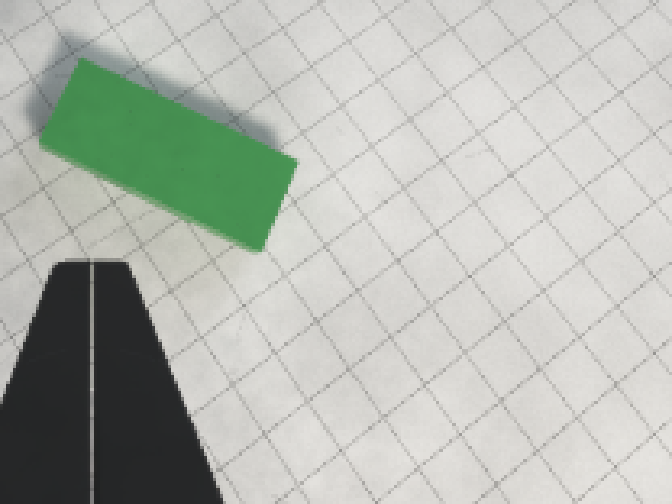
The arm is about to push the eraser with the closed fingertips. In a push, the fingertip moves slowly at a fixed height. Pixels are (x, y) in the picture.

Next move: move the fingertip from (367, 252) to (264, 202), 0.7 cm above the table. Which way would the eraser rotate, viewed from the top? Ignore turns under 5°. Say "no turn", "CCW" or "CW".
no turn
